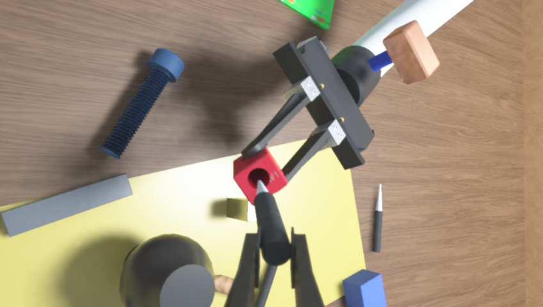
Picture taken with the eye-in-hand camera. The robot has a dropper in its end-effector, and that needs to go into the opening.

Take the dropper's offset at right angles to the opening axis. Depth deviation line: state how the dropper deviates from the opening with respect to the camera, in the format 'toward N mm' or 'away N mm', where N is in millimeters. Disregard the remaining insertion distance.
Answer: toward 2.2 mm
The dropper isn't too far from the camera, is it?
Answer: No, it isn't.
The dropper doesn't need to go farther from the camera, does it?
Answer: Yes, it does.
